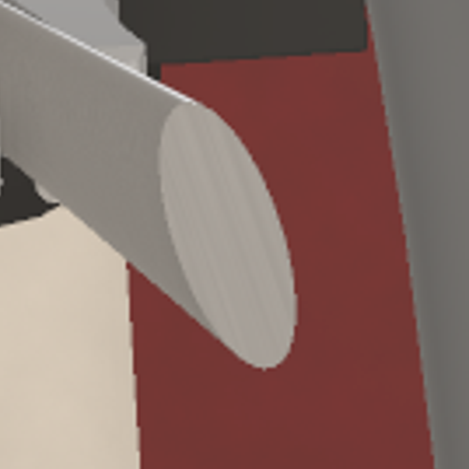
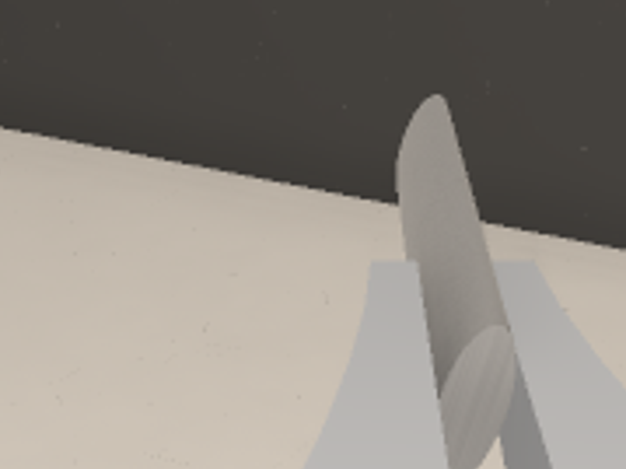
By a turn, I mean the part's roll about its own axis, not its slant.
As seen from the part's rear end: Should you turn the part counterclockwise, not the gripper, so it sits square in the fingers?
Yes
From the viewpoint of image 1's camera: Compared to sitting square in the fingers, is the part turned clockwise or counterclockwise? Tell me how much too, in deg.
Counterclockwise, 17°
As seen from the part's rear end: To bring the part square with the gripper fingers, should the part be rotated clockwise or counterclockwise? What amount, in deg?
Counterclockwise, 17°
